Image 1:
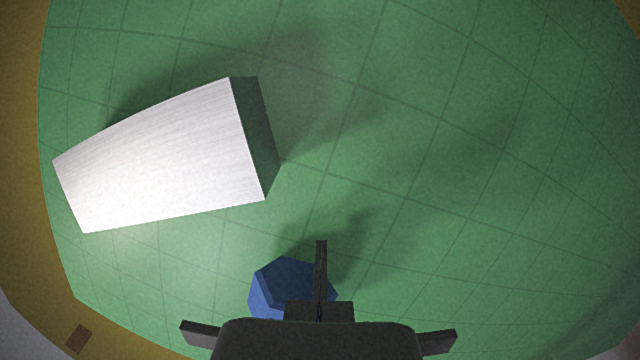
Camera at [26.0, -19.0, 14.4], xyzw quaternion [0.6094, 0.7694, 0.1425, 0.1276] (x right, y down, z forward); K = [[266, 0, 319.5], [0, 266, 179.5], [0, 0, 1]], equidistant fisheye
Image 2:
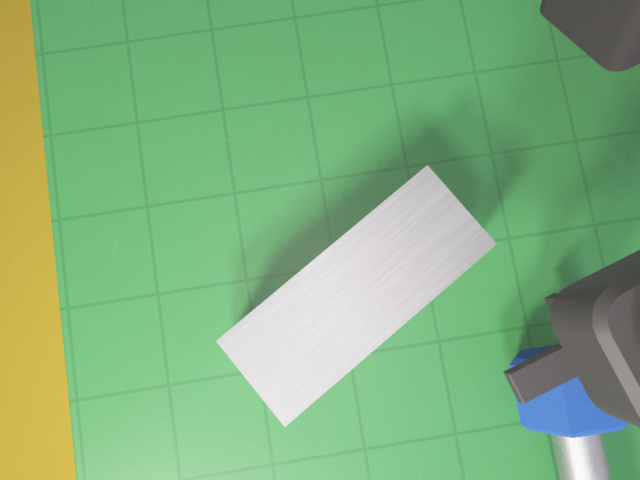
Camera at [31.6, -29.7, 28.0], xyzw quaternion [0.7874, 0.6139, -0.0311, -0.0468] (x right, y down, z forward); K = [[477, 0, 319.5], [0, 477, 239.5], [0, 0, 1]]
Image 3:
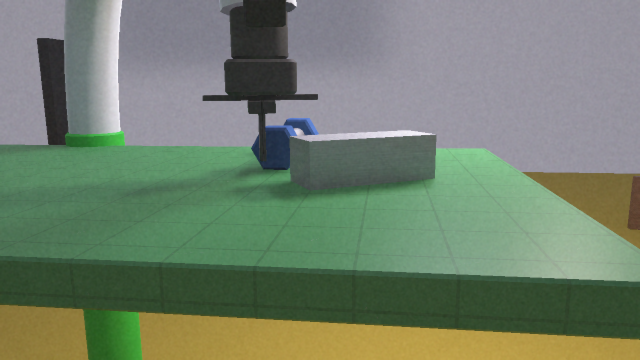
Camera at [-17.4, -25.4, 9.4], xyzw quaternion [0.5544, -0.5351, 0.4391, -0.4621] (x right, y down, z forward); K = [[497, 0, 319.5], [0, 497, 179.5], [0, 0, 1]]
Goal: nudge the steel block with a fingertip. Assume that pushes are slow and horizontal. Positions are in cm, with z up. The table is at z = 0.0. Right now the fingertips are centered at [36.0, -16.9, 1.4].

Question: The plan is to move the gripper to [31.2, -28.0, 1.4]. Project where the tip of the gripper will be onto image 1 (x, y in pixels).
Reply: [154, 142]

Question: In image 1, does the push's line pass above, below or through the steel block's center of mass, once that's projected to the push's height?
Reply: Above it

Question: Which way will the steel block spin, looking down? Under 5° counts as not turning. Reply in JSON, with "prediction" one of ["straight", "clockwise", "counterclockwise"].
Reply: {"prediction": "counterclockwise"}
